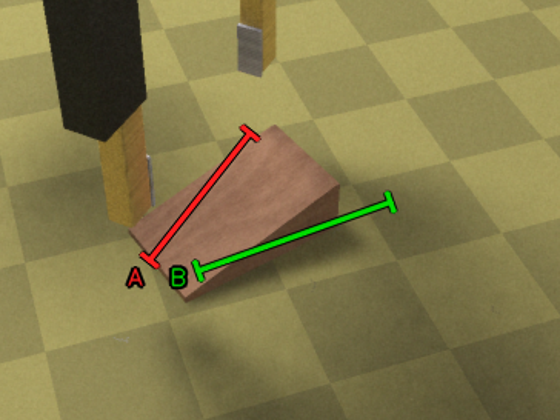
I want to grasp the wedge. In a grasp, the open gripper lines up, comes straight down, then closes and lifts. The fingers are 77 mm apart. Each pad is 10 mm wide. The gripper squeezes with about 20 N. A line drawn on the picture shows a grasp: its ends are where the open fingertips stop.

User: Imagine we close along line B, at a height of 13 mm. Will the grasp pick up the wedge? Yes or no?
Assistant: No
